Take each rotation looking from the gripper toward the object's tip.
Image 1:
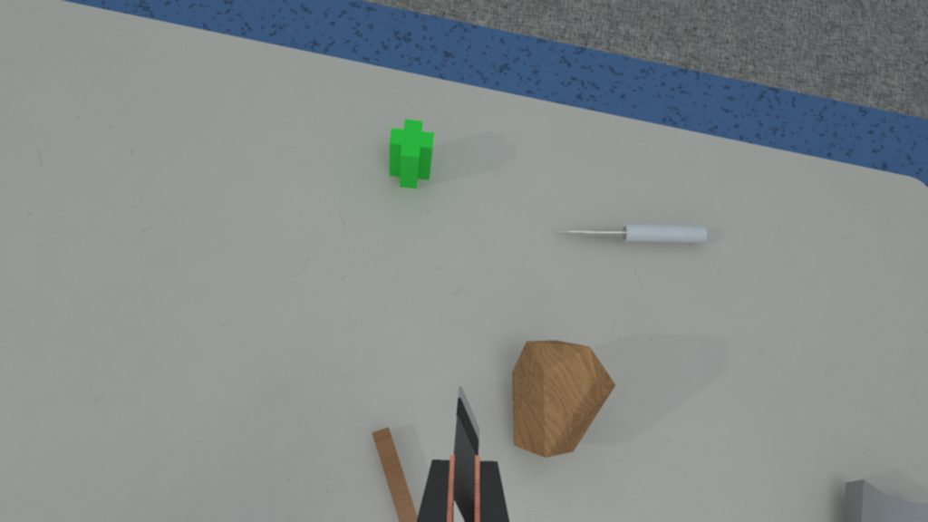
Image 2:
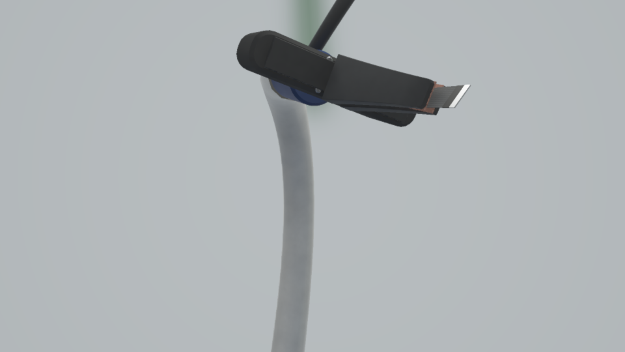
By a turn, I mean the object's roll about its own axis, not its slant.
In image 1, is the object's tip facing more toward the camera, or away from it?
away
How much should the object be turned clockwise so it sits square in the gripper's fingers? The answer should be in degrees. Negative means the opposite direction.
19
